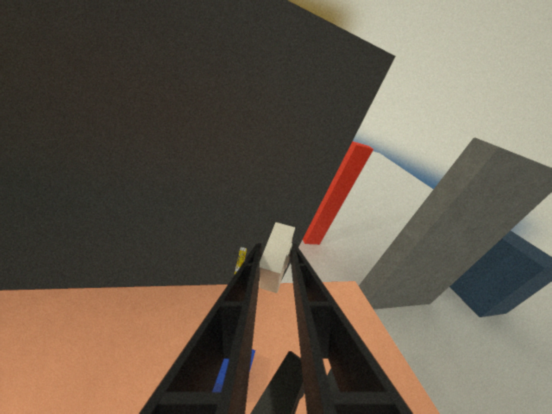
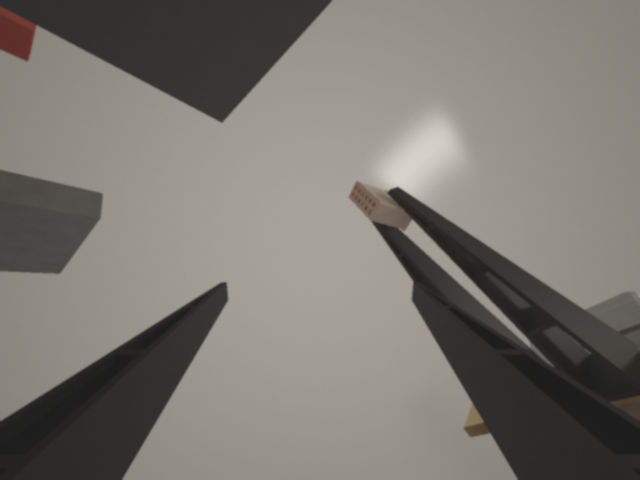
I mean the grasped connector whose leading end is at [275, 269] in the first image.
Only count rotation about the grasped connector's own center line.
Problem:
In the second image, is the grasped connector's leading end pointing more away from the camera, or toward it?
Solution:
toward
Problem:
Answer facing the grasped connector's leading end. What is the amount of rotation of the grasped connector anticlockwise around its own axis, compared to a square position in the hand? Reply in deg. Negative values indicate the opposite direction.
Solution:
17
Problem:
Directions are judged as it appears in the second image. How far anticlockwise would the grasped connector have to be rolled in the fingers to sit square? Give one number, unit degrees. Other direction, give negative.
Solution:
-17
